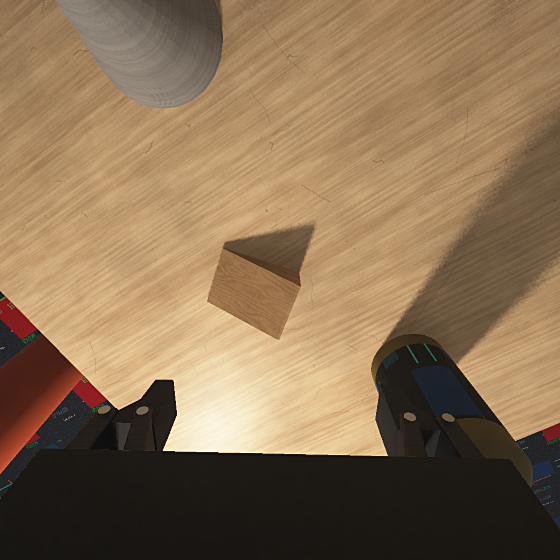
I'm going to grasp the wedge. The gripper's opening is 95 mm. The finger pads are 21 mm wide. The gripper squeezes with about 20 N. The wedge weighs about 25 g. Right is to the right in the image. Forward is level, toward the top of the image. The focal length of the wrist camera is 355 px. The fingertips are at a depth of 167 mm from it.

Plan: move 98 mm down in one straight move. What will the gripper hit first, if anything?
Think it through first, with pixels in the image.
Path of the gripper's tip: (276, 400) to (278, 309)
Height above the table: 118 mm to 21 mm
Nothing is in the way.
Answer: Nothing
